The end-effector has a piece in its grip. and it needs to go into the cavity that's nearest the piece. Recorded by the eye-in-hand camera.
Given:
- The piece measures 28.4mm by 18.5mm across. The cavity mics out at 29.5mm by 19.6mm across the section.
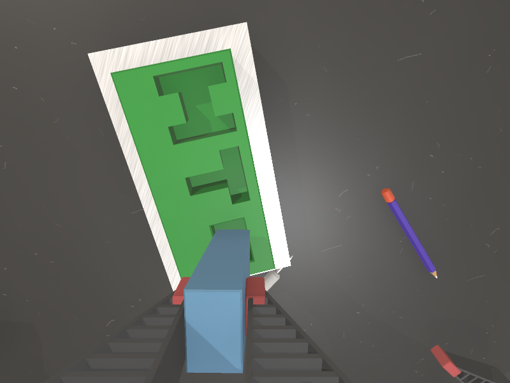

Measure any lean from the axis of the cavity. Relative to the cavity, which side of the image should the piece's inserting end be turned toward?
Left
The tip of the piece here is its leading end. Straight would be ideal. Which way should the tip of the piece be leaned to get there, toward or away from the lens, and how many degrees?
Toward the lens, 13°
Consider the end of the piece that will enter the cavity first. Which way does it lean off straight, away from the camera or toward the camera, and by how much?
Away from the camera, 13°
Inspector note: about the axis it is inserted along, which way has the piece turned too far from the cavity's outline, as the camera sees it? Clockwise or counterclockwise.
clockwise
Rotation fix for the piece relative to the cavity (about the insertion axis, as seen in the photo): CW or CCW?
CCW
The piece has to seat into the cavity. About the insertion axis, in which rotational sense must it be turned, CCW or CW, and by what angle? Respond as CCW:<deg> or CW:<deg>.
CCW:12
